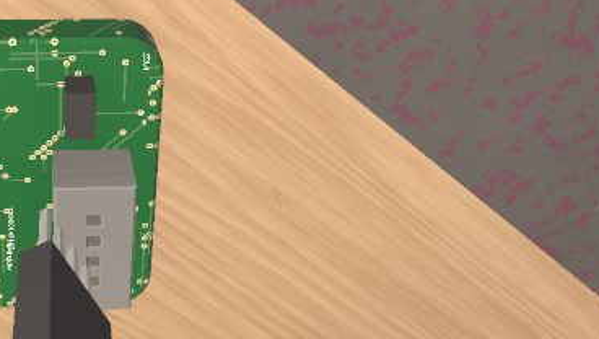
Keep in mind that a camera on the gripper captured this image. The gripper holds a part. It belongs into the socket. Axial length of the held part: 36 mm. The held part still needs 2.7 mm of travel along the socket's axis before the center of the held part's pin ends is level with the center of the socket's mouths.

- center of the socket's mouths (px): x=94, y=252
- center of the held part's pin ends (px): x=65, y=240
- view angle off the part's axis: 45.5°
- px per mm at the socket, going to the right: 5.2
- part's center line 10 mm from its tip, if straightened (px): x=67, y=287
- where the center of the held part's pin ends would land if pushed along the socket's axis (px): x=65, y=229
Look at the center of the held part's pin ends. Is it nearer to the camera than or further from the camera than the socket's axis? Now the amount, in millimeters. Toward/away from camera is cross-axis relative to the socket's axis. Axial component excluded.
6.3 mm nearer
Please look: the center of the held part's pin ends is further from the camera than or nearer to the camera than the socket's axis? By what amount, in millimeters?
6.3 mm nearer
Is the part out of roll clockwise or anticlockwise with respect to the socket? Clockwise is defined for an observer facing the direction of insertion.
anticlockwise
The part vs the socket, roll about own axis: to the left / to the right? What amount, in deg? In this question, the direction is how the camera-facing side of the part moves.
28.8° left
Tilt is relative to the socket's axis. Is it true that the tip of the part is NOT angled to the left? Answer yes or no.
yes
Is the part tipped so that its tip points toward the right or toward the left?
Its tip points toward the right.
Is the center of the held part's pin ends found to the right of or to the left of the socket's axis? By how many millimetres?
5.3 mm left
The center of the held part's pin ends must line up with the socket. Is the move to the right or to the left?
right
